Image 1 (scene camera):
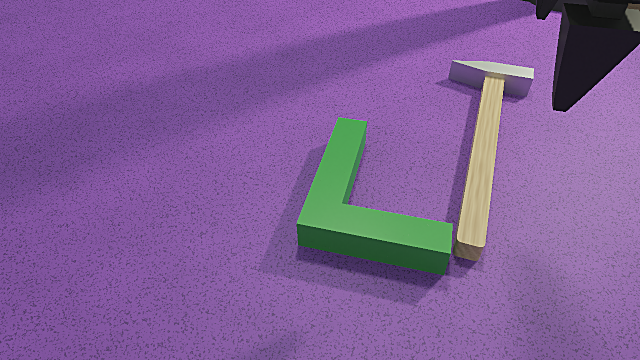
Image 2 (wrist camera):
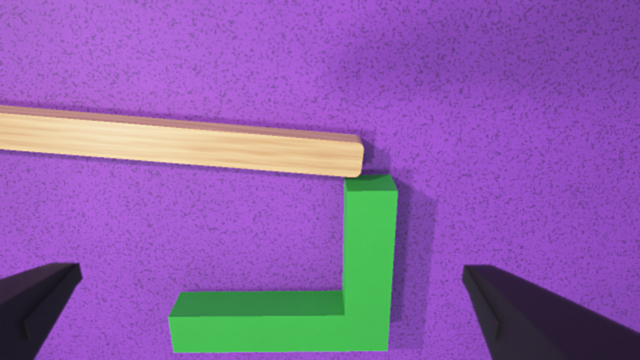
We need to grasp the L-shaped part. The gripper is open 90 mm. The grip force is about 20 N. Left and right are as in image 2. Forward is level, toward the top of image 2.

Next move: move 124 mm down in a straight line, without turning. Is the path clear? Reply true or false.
false
